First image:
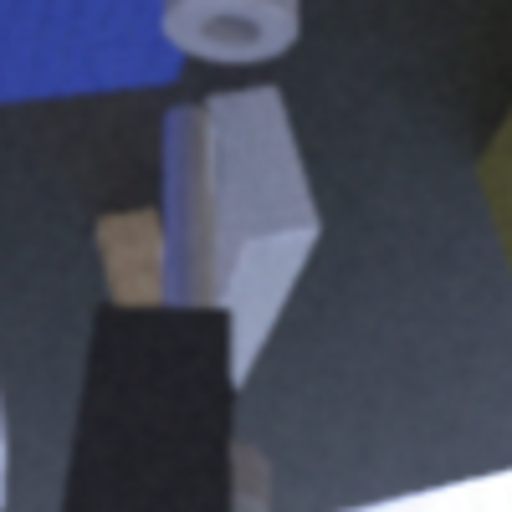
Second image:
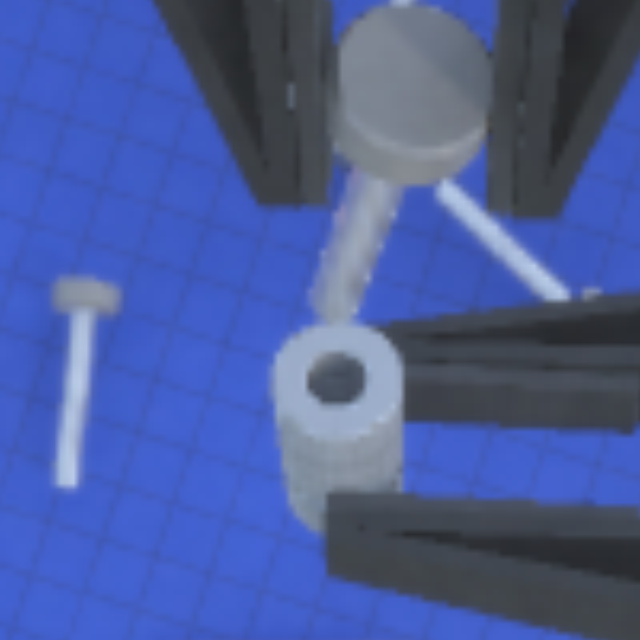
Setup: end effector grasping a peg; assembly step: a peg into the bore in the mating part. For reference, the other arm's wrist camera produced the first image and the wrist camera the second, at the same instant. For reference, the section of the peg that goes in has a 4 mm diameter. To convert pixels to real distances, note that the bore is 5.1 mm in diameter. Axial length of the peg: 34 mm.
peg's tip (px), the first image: (188, 120)
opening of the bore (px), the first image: (229, 32)
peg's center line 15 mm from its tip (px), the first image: (188, 280)
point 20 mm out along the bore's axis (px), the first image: (215, 259)
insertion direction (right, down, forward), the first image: [0.05, -0.93, 0.37]
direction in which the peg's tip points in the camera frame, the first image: [-0.03, -0.84, 0.54]
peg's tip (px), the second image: (335, 299)
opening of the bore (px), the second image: (337, 377)
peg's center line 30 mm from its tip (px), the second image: (404, 110)
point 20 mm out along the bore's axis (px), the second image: (327, 253)
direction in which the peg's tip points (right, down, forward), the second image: [-0.21, 0.27, 0.94]
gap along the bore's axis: 8 mm
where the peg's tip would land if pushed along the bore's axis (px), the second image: (338, 347)
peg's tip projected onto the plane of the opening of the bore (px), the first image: (194, 31)
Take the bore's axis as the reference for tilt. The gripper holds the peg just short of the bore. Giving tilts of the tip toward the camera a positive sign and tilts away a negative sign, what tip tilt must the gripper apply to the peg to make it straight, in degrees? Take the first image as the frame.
+11°
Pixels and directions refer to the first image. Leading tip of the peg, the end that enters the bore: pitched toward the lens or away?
Away
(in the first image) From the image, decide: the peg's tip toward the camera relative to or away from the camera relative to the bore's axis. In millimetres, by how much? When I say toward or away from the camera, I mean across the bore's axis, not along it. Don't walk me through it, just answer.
0 mm
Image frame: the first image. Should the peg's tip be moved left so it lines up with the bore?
no
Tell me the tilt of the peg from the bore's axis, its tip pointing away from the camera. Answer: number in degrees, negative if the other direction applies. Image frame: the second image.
6
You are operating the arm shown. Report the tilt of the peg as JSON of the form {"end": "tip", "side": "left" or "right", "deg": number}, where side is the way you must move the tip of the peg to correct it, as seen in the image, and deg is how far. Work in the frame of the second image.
{"end": "tip", "side": "right", "deg": 10}
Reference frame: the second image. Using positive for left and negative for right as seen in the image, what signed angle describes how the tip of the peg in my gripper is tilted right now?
10°
